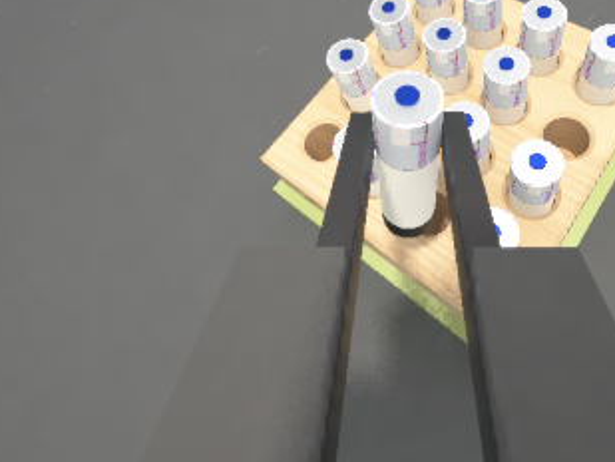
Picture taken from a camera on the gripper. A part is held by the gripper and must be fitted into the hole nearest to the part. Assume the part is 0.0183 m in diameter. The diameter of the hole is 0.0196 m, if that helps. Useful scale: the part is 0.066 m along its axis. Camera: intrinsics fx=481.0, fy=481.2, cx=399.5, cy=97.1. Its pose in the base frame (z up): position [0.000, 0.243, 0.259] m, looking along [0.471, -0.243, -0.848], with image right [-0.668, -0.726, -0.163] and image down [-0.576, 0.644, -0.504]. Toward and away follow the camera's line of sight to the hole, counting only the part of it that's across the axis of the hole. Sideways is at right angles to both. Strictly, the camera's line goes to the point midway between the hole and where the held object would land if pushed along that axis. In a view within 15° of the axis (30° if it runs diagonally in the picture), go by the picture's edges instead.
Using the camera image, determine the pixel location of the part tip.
(408, 213)
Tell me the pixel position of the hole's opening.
(428, 211)
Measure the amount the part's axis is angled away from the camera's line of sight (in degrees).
25.5°
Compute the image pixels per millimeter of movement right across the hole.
2.4
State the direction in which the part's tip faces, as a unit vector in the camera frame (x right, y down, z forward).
[0.02, 0.63, 0.78]
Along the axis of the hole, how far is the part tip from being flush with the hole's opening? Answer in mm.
Hard to tell at this size: probably 20 to 41 mm. A closer look would settle it.
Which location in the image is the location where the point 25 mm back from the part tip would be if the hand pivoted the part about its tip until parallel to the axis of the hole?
(396, 189)
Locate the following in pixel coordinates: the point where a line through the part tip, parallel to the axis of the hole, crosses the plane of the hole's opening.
(419, 235)
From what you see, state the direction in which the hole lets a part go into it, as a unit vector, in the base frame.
[0.00, 0.00, -1.00]
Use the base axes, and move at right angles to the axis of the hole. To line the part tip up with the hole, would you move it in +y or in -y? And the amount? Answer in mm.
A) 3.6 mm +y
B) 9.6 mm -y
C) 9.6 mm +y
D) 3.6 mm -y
B
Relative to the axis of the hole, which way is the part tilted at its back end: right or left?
right
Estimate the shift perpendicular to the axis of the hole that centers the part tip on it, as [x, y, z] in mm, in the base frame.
[4.4, -9.6, 0.0]
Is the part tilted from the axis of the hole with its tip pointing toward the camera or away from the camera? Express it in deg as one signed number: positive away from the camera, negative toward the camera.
-4.8
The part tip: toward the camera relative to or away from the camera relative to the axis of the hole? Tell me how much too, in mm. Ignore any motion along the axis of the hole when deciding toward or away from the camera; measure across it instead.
toward, 7.6 mm
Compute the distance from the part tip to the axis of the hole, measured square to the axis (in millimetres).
10.6 mm
